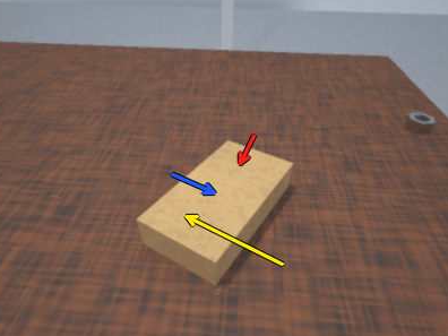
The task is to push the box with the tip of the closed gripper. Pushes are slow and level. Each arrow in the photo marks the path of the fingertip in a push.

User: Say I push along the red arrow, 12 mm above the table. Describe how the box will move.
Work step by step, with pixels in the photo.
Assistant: The push goes from (254, 135) to (240, 163).
In the photo, it goes mostly down.
The center of mass is at (222, 201).
The push's line passes through the center of mass.
Pushing down, through the center of mass, slides it with almost no turn.
Answer: It slides along with almost no turn.
